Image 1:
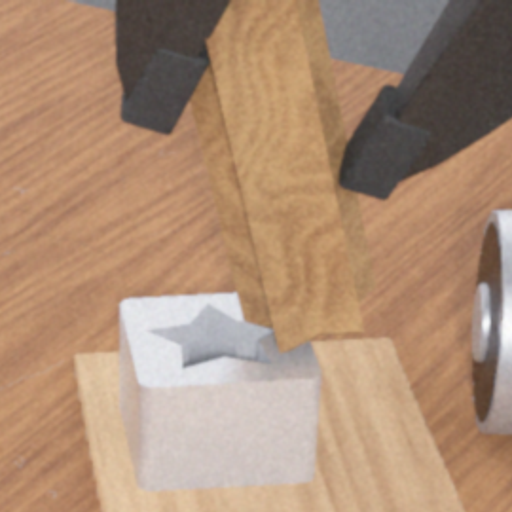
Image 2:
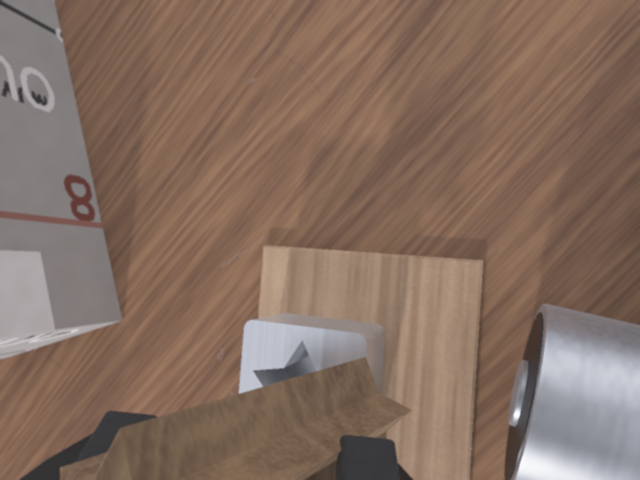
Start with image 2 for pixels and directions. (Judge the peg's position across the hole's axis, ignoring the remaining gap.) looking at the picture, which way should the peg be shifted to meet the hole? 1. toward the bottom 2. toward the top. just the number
2
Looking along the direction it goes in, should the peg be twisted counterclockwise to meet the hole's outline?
Yes.
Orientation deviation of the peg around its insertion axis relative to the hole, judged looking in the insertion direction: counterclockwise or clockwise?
clockwise
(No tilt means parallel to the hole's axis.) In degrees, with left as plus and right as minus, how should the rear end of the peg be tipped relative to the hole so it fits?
-15°
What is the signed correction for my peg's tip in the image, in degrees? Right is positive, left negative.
-15°
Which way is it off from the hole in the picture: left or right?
Right
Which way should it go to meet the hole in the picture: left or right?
Left
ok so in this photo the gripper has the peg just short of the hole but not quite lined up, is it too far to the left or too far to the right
too far to the right
